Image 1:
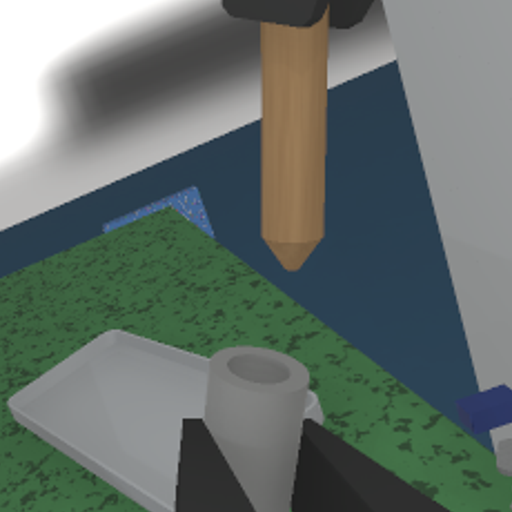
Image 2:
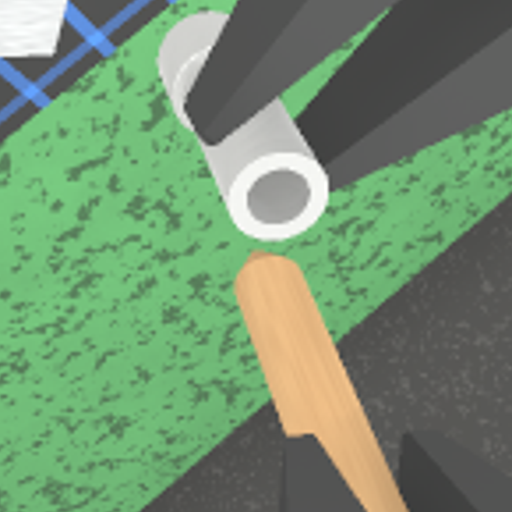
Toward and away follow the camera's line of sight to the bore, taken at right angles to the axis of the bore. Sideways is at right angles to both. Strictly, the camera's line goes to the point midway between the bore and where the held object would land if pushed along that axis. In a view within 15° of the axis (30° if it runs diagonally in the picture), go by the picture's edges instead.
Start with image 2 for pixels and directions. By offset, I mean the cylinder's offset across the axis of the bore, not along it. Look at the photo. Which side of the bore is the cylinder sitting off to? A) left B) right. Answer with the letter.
A
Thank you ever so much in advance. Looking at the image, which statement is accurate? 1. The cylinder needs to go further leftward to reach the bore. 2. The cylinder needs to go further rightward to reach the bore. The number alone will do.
2
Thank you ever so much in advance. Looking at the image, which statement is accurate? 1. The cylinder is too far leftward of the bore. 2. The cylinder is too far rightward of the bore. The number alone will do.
1
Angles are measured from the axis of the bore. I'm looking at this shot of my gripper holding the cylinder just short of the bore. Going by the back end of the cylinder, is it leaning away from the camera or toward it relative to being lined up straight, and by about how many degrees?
Away from the camera, 6°
